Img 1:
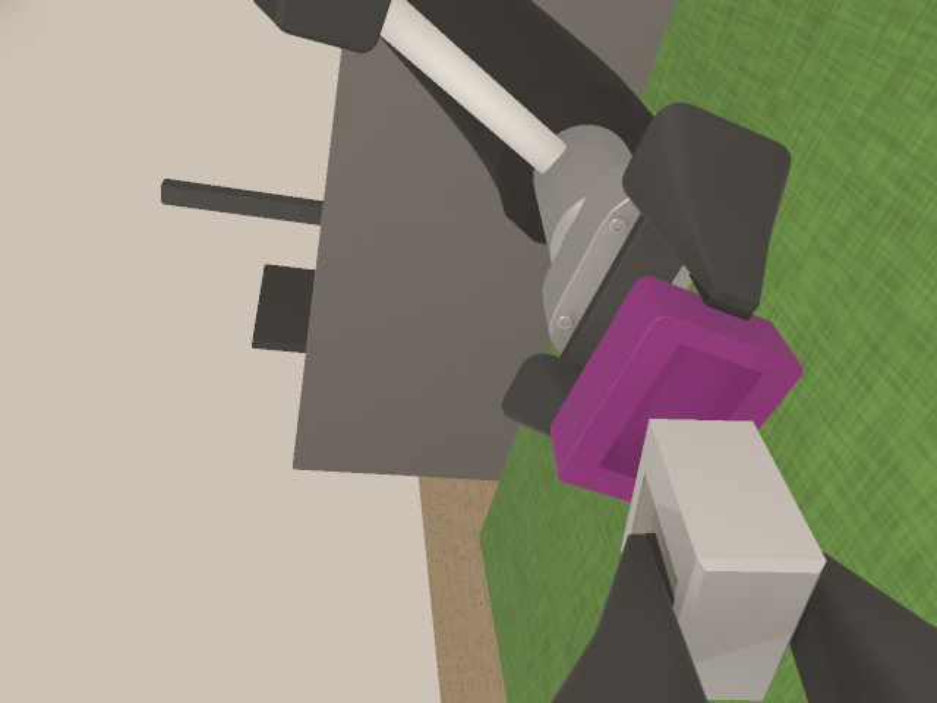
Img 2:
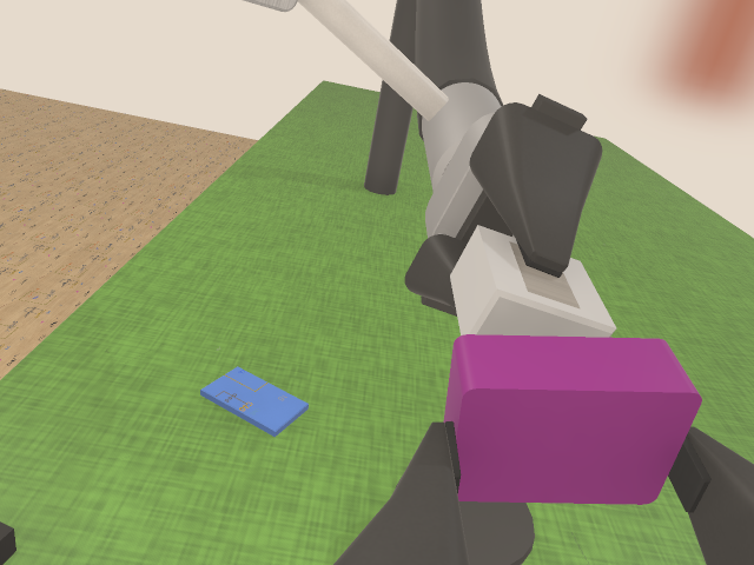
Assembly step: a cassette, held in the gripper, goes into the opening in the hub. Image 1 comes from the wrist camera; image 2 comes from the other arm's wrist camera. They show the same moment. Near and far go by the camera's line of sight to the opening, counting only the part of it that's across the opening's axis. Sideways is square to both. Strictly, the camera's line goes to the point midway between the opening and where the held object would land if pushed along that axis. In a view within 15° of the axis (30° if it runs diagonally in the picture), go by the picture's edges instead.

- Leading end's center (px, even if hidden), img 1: (681, 485)
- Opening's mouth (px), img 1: (677, 422)
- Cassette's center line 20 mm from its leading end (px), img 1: (708, 562)
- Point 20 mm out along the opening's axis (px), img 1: (701, 485)
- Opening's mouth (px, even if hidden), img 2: (542, 393)
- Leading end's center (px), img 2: (540, 339)
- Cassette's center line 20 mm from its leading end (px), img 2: (524, 295)
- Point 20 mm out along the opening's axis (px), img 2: (525, 340)
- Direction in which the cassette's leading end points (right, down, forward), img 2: [0.00, 0.56, -0.83]
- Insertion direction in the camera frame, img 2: [0.00, 0.56, -0.83]
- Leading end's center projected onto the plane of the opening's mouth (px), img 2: (556, 386)
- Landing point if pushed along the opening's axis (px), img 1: (661, 429)

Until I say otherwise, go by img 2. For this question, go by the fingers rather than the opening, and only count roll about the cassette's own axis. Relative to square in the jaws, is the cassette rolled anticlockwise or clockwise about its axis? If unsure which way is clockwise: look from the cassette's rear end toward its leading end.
Clockwise

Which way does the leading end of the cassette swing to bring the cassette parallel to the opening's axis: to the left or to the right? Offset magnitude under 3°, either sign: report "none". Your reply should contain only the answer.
none

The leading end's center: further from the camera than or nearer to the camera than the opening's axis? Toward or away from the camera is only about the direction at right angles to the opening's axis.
Nearer

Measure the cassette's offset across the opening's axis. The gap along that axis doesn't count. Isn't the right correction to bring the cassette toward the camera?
No

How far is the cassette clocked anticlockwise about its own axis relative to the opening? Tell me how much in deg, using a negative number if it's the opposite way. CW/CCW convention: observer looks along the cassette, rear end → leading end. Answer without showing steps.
20

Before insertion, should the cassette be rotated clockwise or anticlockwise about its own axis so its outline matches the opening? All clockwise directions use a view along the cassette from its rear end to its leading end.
Clockwise
